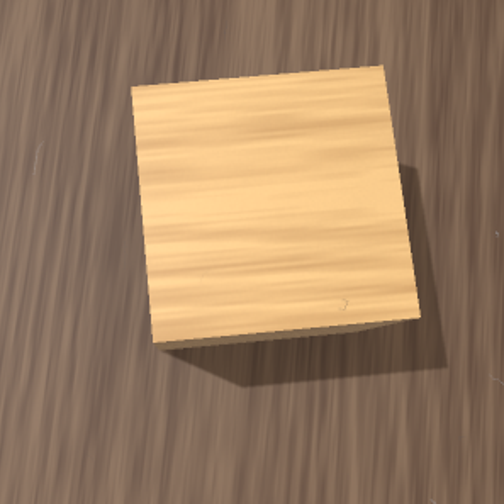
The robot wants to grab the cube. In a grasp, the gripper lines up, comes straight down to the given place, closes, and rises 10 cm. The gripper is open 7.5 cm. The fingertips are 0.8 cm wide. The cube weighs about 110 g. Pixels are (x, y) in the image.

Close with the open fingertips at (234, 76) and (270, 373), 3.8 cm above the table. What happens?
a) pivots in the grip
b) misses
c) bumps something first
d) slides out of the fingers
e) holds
e
